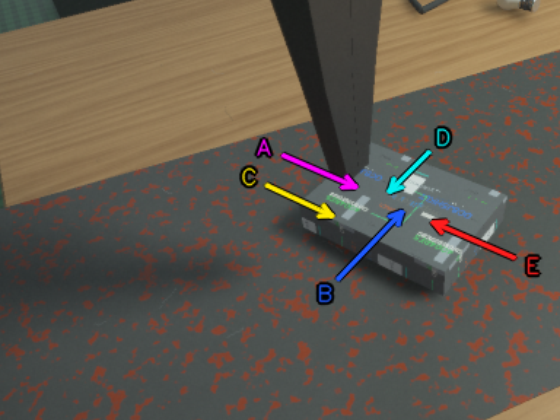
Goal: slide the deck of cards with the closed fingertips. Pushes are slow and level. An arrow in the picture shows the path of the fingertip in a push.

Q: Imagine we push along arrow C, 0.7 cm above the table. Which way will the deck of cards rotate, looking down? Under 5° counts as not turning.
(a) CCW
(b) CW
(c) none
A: a
